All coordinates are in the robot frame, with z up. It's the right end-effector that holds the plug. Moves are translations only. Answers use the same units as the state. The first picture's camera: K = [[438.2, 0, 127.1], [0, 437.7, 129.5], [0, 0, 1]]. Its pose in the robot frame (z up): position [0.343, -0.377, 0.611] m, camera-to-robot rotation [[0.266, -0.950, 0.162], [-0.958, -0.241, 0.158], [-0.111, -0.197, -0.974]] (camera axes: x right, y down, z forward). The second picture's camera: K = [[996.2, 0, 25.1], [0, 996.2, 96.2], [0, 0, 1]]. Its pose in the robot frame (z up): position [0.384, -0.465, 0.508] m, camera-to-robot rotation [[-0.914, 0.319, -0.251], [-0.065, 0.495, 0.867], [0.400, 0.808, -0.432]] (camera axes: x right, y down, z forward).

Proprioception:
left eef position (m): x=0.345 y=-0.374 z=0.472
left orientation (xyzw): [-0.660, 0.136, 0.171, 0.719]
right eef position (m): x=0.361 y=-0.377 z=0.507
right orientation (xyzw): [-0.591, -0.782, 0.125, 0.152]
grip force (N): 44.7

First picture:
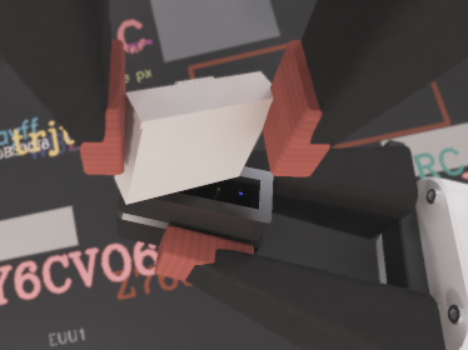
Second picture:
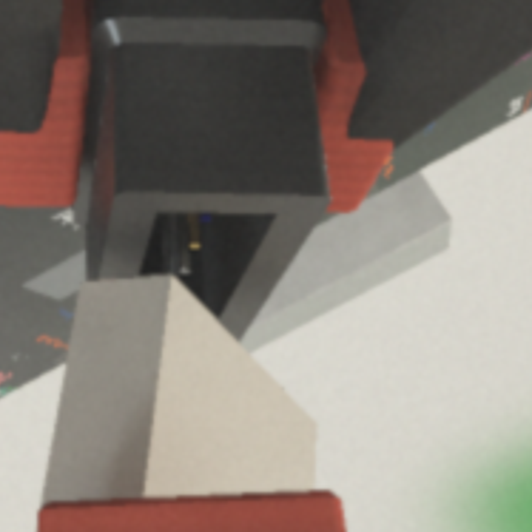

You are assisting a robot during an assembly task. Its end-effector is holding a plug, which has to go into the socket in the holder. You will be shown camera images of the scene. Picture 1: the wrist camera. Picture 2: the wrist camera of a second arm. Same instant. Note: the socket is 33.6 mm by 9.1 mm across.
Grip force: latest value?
44.7 N

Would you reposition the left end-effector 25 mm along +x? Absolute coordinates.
x=0.370 y=-0.374 z=0.472
